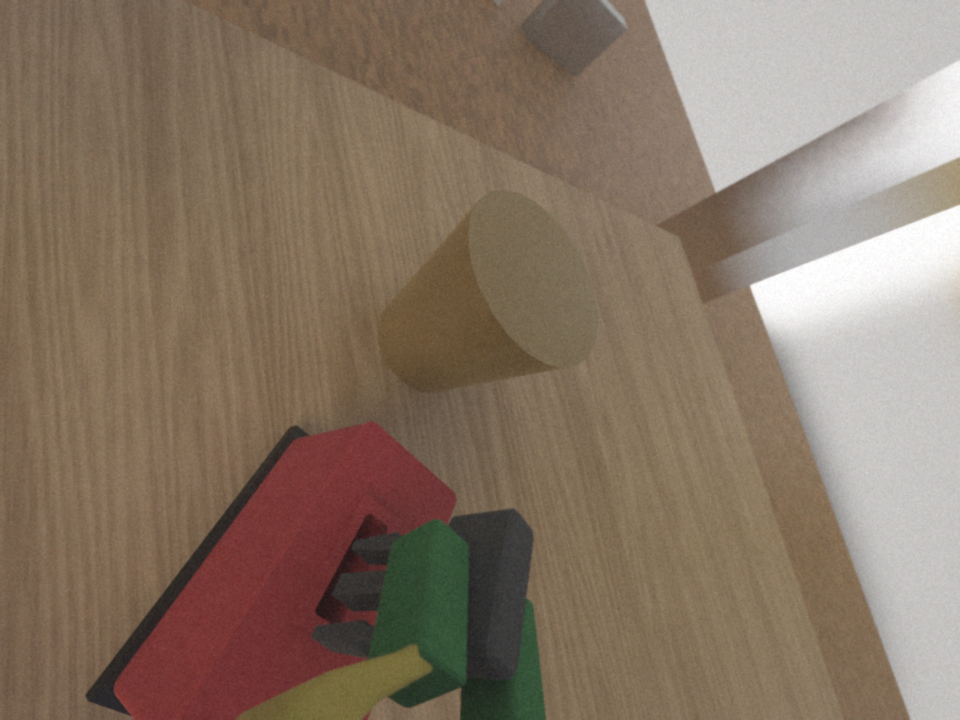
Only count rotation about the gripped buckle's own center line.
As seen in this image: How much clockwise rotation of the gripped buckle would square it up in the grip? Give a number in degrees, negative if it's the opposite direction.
1.2
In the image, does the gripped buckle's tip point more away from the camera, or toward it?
Away
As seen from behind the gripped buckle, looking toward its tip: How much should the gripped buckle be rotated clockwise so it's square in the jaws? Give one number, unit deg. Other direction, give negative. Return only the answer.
1.2
